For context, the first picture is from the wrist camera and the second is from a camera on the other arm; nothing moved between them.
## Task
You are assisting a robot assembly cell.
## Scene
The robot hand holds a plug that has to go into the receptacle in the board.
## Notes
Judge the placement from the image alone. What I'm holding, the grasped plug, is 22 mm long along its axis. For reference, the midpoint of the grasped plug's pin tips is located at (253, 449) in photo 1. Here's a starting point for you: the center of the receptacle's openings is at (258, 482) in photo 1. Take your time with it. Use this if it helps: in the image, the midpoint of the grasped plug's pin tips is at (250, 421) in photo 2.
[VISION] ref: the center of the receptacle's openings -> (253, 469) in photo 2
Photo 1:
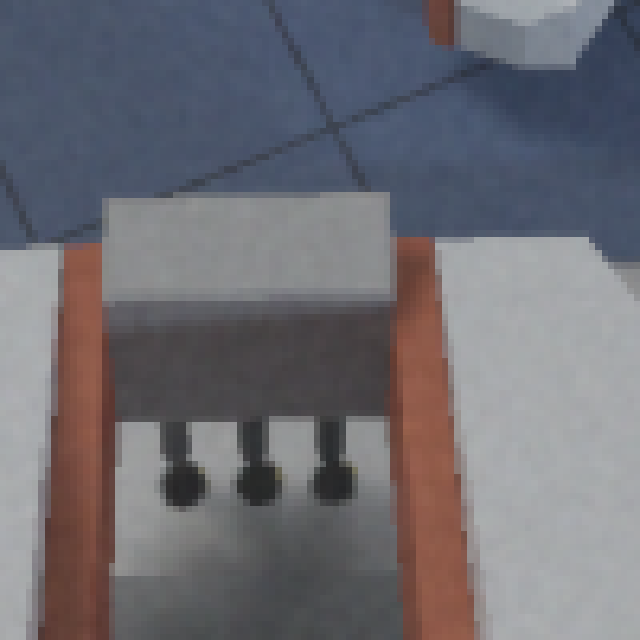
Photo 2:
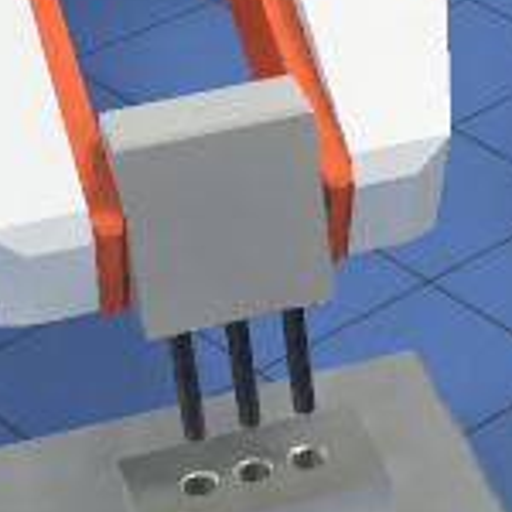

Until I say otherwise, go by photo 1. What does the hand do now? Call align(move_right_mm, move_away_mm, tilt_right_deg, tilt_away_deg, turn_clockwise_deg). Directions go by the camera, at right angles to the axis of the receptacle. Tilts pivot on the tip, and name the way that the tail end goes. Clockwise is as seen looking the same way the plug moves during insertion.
align(0.2, -0.1, 0, 0, 0)
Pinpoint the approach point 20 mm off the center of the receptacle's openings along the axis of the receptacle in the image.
(255, 305)
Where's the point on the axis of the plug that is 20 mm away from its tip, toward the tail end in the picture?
(248, 266)
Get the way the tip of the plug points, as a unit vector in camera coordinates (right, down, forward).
[0.02, 0.57, 0.82]
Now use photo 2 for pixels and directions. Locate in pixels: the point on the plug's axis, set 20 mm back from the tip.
(210, 143)
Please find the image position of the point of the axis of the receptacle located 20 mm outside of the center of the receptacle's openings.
(214, 201)
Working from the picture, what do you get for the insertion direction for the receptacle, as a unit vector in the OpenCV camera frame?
[0.02, 0.78, 0.62]
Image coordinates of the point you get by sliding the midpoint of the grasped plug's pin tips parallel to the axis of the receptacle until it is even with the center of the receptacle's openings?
(257, 469)
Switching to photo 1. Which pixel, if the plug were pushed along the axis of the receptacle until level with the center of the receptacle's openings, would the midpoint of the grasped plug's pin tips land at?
(253, 480)
